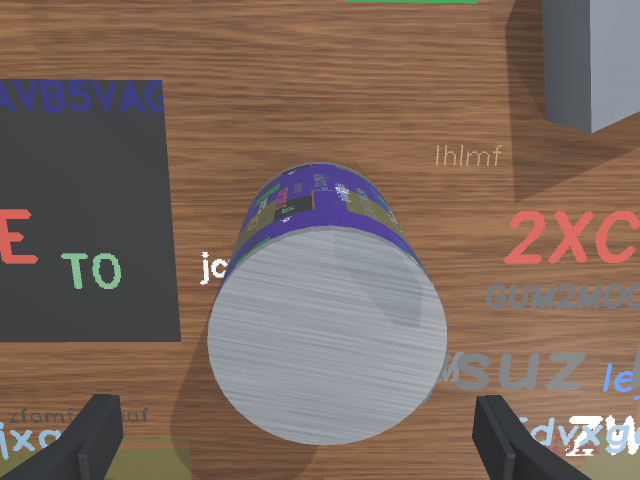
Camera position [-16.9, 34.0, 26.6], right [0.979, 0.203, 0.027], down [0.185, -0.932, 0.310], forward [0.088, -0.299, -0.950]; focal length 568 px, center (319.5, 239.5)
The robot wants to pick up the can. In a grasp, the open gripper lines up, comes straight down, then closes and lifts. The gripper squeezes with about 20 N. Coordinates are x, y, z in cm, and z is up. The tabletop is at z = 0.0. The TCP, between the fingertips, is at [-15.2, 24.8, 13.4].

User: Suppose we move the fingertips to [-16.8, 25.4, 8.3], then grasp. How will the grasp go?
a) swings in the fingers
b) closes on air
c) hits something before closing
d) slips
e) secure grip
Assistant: c

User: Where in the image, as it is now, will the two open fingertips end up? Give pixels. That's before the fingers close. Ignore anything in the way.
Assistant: [122, 305] and [395, 307]

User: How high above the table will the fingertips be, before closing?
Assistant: 8.3 cm
